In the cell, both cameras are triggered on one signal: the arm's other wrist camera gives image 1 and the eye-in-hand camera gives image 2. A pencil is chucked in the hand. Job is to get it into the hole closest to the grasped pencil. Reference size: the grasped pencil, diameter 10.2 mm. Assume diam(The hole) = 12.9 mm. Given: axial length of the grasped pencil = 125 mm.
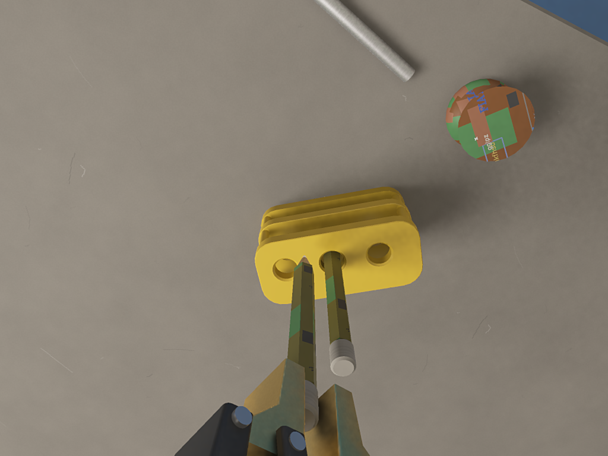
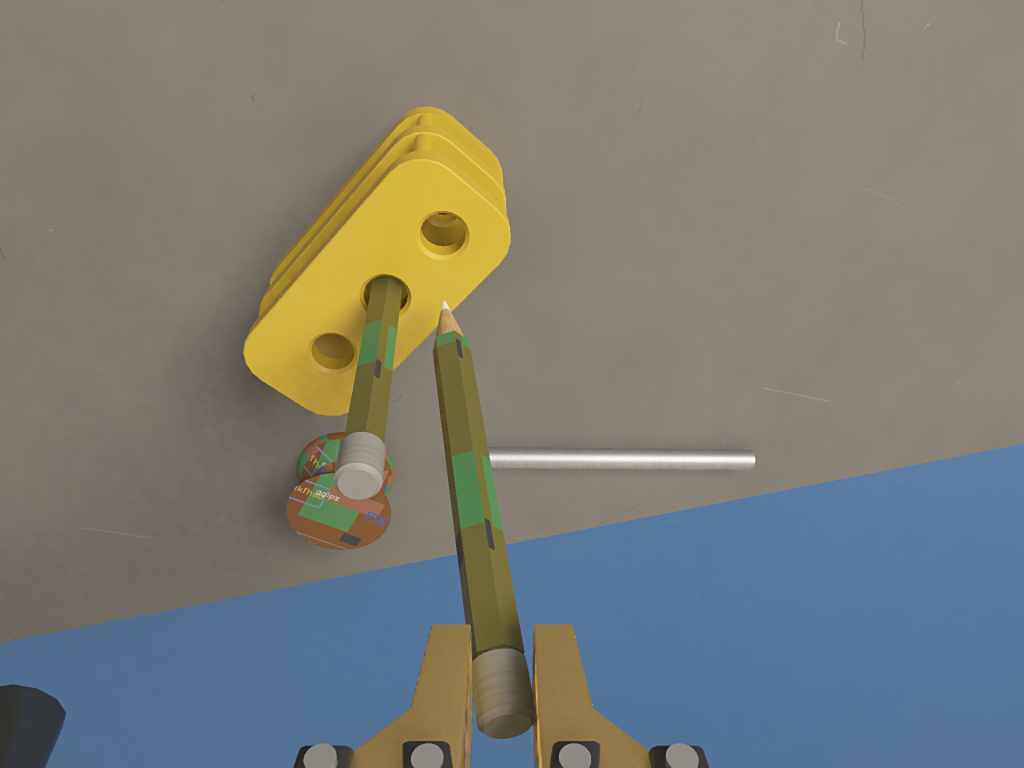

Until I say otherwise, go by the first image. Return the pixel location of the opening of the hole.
(286, 269)
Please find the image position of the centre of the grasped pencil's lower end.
(304, 256)
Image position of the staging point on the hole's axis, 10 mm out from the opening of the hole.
(285, 279)
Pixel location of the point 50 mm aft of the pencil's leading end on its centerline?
(303, 299)
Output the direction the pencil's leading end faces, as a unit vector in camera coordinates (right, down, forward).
[0.02, -0.30, 0.96]
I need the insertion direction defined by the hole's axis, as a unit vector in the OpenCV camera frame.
[0.01, -0.43, 0.90]
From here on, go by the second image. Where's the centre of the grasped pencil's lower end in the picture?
(444, 302)
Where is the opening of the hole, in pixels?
(442, 236)
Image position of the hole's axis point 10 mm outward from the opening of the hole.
(442, 251)
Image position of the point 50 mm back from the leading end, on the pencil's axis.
(462, 422)
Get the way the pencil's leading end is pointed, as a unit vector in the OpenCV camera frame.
[-0.14, -0.63, 0.76]
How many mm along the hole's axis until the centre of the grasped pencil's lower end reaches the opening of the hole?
8.4 mm
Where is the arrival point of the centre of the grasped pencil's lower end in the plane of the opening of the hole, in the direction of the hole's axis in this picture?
(444, 288)
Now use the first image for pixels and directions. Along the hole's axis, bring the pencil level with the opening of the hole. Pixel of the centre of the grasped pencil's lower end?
(304, 248)
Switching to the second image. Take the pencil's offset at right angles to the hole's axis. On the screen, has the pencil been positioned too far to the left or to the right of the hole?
It has been positioned too far to the right.
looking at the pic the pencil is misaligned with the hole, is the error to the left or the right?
to the right
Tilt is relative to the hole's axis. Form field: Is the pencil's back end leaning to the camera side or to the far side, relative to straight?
The back end leans 6° to the far side.
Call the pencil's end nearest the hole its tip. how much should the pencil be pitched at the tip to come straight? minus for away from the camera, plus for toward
-6°
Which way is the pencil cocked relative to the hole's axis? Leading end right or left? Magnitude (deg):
Left, 6°
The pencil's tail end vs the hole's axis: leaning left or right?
Right
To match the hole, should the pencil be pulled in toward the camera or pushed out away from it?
Pulled in
